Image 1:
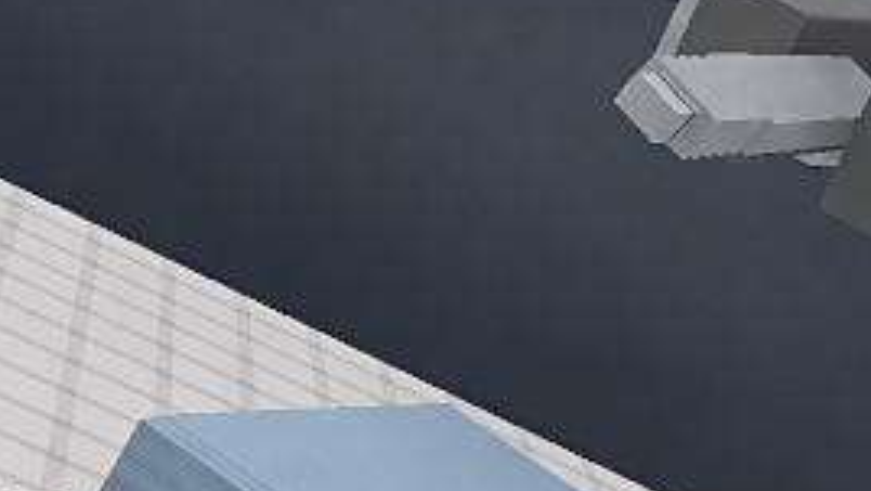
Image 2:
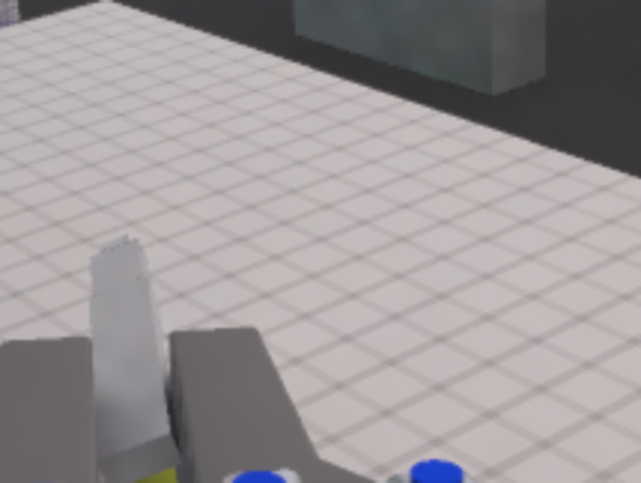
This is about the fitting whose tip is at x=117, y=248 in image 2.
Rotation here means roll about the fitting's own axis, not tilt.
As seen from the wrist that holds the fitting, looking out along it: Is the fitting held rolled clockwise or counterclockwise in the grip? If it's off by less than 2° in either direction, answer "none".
Counterclockwise

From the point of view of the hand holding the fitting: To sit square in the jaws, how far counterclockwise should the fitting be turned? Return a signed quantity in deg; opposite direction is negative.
-19.1

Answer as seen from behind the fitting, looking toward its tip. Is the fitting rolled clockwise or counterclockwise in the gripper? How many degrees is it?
Counterclockwise, 19.1°

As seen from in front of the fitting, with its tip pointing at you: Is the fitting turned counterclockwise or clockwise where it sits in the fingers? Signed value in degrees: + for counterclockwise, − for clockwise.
-19.1
